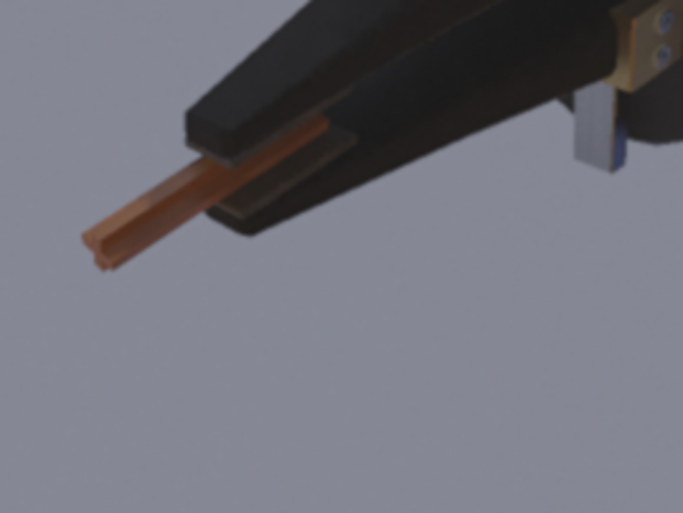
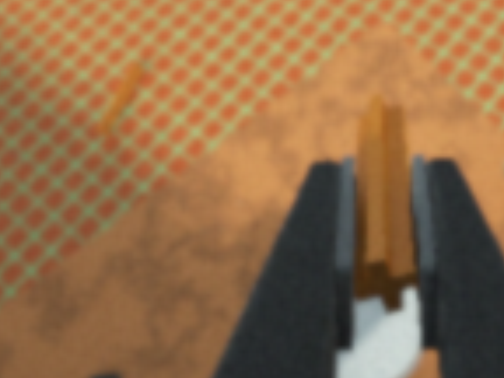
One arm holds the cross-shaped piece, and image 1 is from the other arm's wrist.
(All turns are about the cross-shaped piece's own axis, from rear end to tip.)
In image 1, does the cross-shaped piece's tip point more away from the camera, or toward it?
Toward
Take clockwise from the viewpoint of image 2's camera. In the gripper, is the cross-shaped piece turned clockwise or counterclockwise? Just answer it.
Counterclockwise
